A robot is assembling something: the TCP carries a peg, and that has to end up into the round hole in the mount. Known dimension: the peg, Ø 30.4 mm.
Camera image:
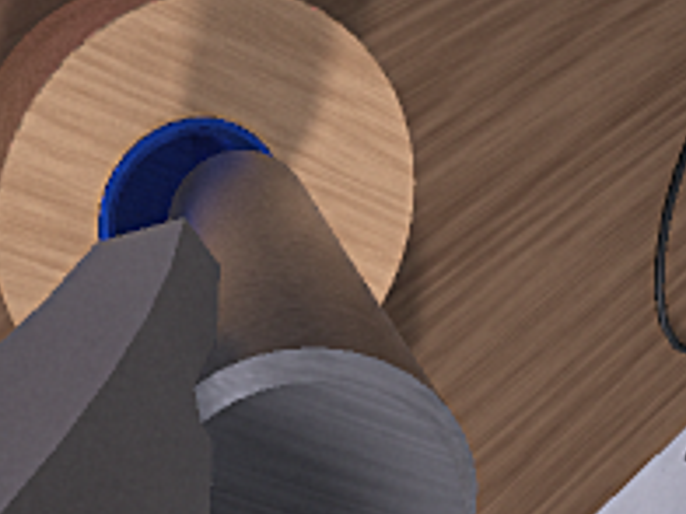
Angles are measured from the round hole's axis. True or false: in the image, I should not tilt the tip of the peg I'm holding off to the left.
False
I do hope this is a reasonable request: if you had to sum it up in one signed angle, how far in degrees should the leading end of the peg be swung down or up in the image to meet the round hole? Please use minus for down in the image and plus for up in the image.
+7.4°
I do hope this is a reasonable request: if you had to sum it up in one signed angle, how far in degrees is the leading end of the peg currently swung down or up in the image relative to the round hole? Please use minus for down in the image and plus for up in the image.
-7.4°
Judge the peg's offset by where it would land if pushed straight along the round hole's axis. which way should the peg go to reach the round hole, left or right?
left
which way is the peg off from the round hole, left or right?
right
